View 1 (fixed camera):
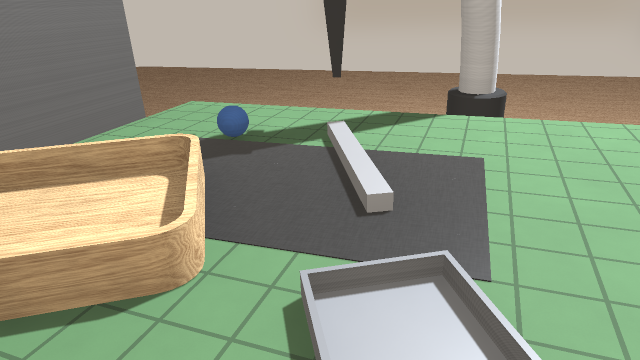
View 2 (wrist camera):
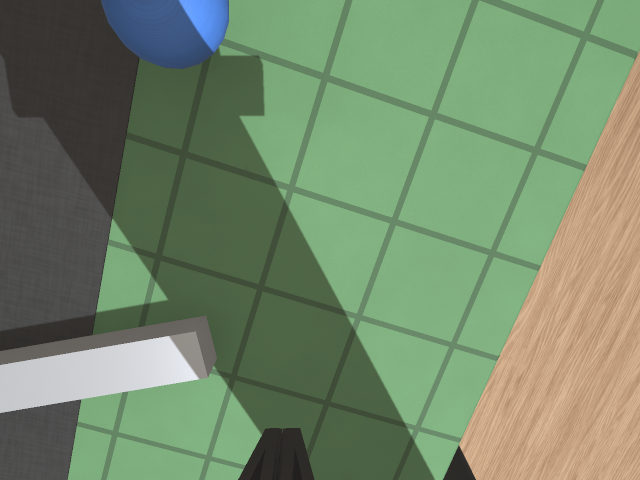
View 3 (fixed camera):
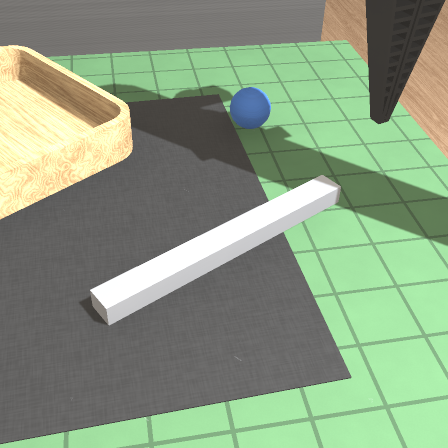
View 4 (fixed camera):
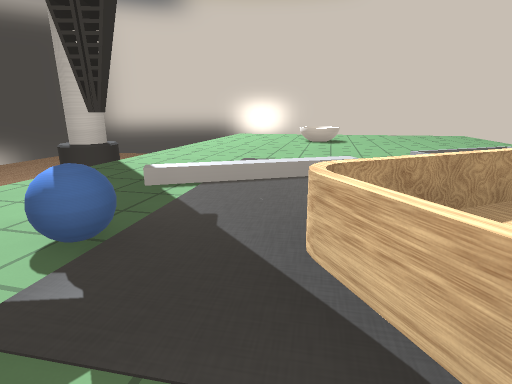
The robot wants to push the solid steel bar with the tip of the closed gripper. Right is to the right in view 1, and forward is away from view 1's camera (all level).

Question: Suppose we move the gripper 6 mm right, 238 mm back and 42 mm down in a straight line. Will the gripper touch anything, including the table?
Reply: No
